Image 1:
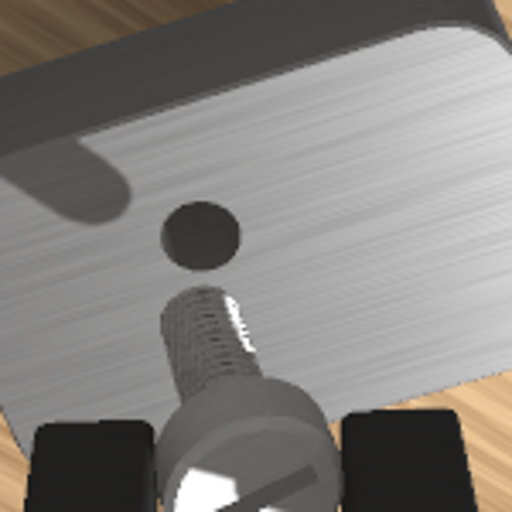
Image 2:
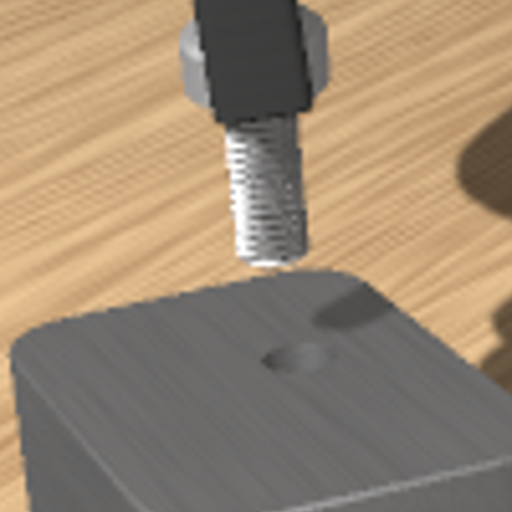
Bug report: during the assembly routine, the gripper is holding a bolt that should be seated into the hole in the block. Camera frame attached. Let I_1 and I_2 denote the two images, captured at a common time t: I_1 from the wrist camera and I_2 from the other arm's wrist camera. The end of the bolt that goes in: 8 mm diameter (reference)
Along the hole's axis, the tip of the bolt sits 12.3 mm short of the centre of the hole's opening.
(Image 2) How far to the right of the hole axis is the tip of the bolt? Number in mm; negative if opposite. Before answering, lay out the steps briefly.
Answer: Leading end at (273, 251), hole at (300, 357)
Gap along the axis ≈ 12.3 mm
Pushed straight in, it lands at (284, 359)
Its miss has a component of 15.8 px to the left
Scale that way ≈ 9.31 px/mm
Offset = 15.8 / 9.31 = 1.7 mm
Answer: -1.7
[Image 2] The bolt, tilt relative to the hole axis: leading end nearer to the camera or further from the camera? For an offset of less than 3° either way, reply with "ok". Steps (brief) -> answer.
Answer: Leading end at (273, 251)
10 mm back along its center line: (265, 168)
If it were straight, that would be at (264, 161)
The difference has a component of 5.3 px nearer to the camera
At about 2.88 px/mm, that's 5.3 / 2.88 = 1.8 mm
Its tail end leans asin(1.8 / 10) = 10° that way, so its leading end points further from the camera
Answer: Further
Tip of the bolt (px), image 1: (199, 318)
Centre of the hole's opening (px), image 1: (200, 236)
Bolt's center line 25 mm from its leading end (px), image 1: (253, 488)
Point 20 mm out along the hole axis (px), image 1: (199, 351)
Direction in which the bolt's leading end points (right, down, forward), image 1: [-0.22, -0.35, 0.91]
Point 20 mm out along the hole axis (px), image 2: (282, 181)
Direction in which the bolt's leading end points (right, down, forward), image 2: [0.09, 0.87, 0.48]
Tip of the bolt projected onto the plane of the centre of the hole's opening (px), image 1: (199, 250)
